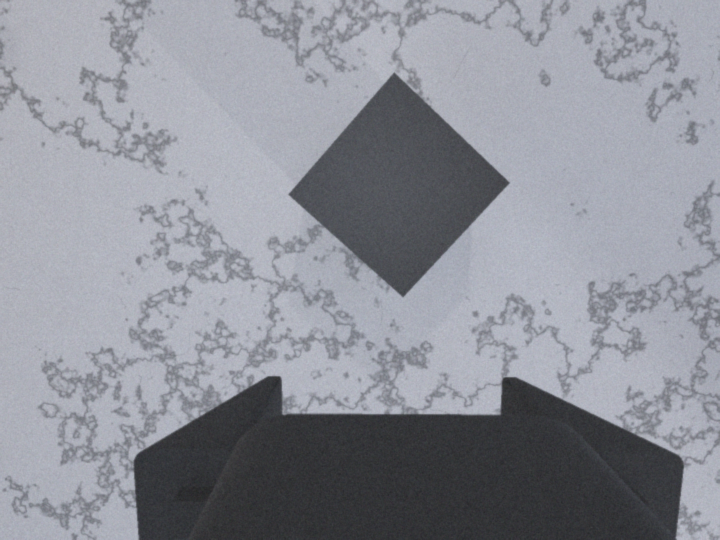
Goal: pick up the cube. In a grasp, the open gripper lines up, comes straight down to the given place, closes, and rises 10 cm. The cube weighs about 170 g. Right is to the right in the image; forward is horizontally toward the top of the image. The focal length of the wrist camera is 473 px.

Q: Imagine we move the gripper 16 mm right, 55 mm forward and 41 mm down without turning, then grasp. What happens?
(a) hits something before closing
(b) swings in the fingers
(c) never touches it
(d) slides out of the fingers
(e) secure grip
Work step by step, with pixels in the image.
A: Open fingertips: [336, 224] and [516, 225]
Their height above the table: 46 mm
Way in: a finger hits the cube at [333, 208].
Answer: a

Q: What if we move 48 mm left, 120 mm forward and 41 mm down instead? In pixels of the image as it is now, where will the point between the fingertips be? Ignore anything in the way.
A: [260, 47]

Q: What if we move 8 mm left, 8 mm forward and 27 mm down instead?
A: [367, 349]
